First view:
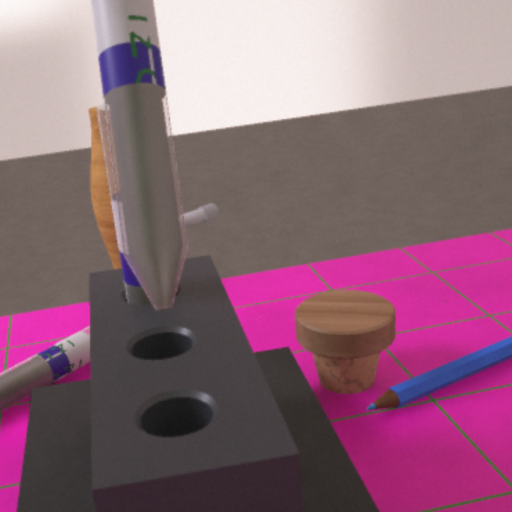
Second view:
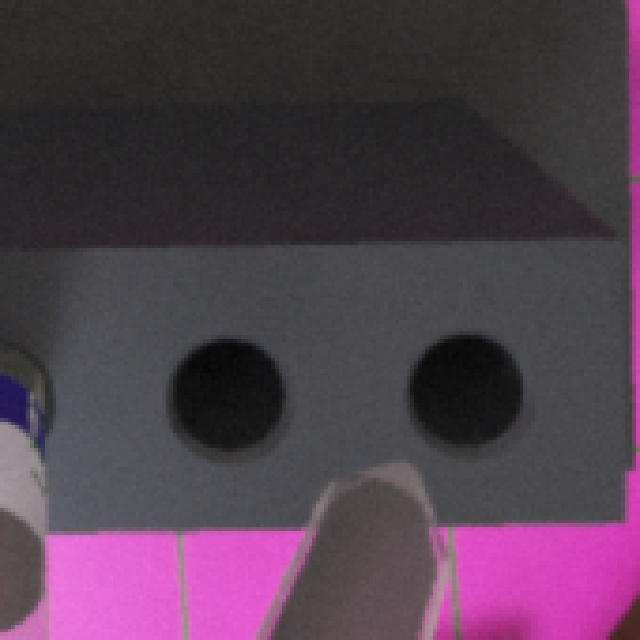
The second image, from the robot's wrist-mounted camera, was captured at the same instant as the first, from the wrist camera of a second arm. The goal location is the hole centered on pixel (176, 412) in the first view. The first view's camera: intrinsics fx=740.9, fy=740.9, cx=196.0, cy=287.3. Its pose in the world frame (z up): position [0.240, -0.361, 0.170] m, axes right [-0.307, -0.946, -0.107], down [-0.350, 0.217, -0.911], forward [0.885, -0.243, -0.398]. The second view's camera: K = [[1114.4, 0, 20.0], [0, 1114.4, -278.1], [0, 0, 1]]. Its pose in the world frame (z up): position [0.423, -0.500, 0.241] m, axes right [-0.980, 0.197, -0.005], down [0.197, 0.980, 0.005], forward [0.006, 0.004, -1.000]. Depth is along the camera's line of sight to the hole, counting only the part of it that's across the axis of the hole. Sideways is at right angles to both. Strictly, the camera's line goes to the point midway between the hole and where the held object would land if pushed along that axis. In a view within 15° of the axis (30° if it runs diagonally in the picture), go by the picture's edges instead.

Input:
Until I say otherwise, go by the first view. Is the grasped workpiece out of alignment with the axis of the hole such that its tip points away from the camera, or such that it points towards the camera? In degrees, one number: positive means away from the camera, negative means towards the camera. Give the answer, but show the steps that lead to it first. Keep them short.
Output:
If it were straight, the grasped workpiece would be seen about 65° from end-on
It's seen about 96° from end-on
Its tail end leans 96 - 65 = 31° away from the camera, so its tip points towards the camera
So: -31

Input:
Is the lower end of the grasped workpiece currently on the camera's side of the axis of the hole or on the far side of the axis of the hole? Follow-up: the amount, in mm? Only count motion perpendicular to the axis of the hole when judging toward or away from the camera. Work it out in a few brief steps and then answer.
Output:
The first view: tip at (163, 309), hole at (176, 412)
The second view: tip at (405, 476), hole at (470, 395)
Let g be the gap along the axis, d the offset away from the first view's camera, and s the offset to the right in the first view
s ≈ 0.5 mm
In the first view it looks 24.0 mm out along the axis: 0.84 g + 0.54 d = 24.0
In the second view it looks 3.4 mm out along the axis: 0.59 g - 0.45 d - 0.67 s = 3.4
Solving: g = 18.4 mm, d = 15.8 mm
So: Far side, 15.8 mm
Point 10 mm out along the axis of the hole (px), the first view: (170, 373)
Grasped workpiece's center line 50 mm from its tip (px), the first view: (136, 105)
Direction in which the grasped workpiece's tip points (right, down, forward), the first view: [0.14, 0.98, -0.12]
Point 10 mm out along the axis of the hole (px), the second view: (500, 440)
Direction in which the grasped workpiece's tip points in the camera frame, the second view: [0.51, 0.01, 0.86]
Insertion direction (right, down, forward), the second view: [0.01, -0.01, 1.00]
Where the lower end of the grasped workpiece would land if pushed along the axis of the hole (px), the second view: (362, 390)
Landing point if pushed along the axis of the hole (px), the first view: (173, 377)

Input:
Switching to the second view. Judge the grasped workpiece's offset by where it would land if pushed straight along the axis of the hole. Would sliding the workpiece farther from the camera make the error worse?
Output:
No
